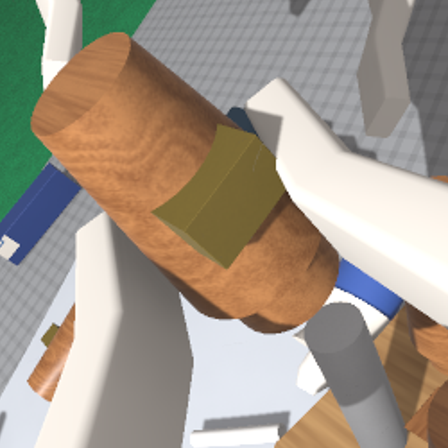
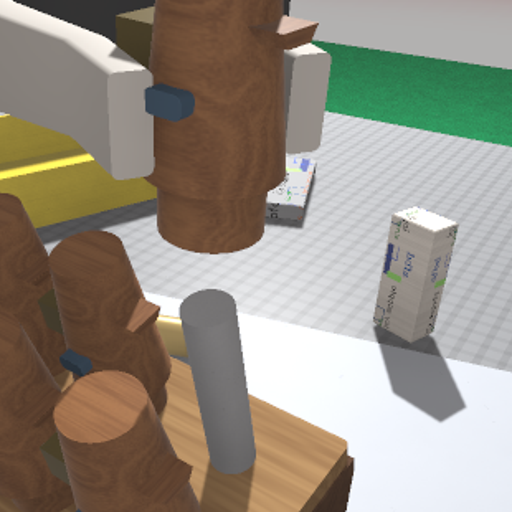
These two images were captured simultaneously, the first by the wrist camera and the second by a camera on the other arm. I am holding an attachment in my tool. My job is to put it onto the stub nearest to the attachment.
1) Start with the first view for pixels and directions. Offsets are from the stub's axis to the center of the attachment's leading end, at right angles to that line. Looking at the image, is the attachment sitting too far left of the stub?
Yes

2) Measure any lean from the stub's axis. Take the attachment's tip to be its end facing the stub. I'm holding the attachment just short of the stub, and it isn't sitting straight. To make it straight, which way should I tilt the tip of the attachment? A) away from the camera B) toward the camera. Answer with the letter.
B

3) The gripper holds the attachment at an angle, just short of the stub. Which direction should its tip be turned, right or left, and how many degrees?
Left, 12 degrees

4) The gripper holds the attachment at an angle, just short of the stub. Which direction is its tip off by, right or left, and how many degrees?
Right, 12 degrees
